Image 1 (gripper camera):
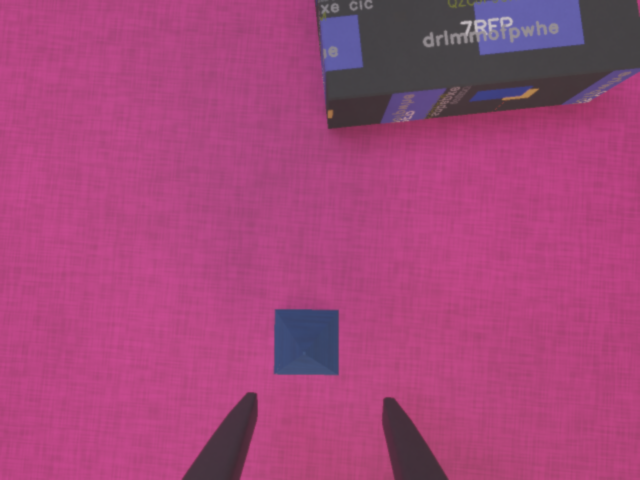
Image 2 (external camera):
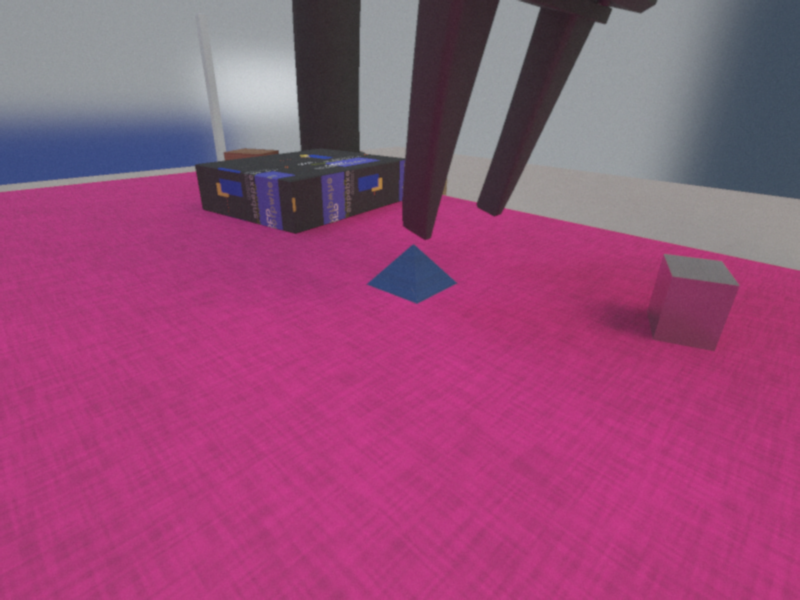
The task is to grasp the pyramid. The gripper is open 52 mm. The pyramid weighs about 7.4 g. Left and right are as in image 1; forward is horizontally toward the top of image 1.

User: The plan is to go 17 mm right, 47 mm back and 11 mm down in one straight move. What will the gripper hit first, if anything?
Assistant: Nothing
